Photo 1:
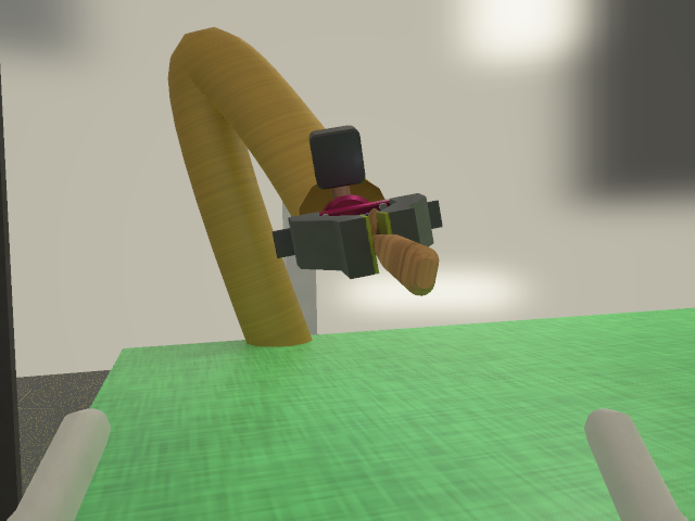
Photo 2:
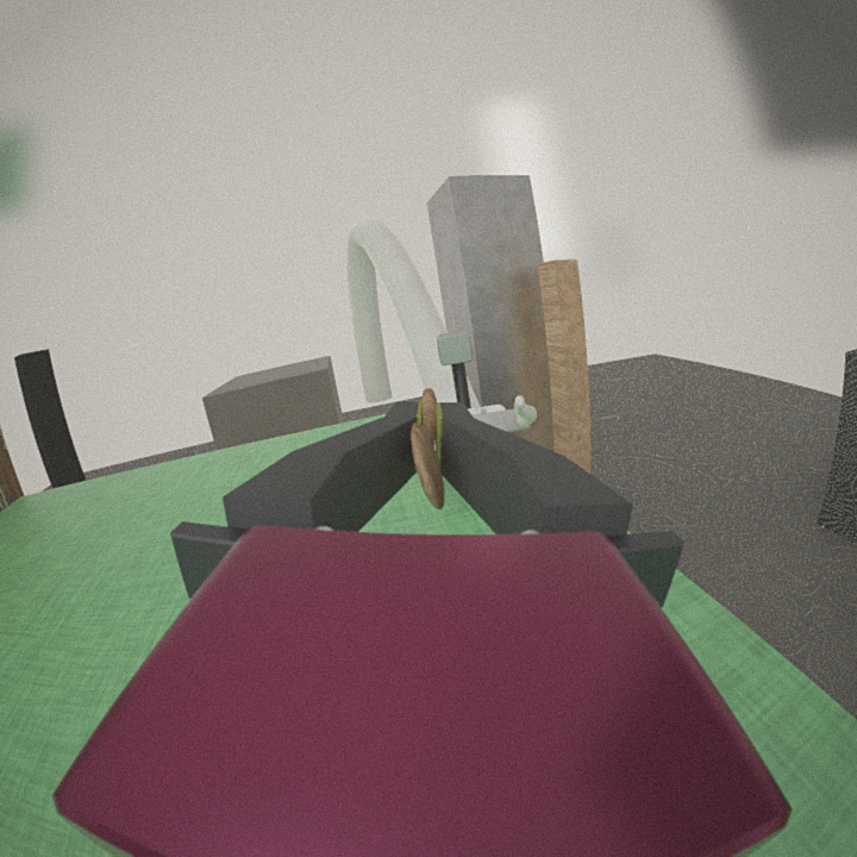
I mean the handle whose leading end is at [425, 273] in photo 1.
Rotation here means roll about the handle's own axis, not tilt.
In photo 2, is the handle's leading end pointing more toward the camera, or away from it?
Away
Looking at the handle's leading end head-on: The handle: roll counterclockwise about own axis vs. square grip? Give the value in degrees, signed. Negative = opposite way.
-21
